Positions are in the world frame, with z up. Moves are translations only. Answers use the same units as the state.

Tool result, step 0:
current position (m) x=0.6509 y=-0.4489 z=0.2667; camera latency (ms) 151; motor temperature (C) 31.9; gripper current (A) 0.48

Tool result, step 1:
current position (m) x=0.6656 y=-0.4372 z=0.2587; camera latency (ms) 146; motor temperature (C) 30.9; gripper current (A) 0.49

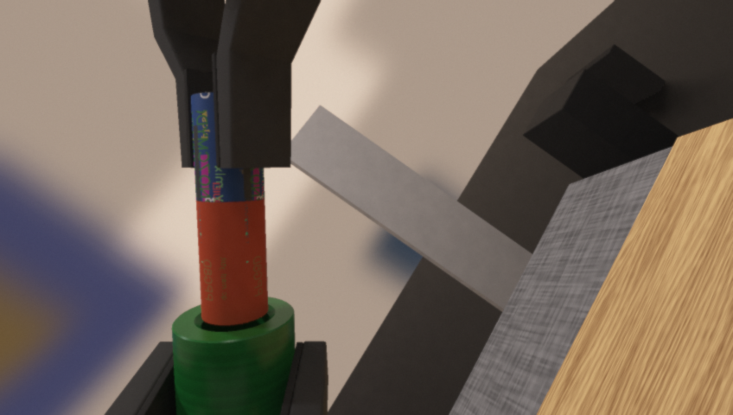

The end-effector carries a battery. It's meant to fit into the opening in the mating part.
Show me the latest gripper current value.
0.49 A
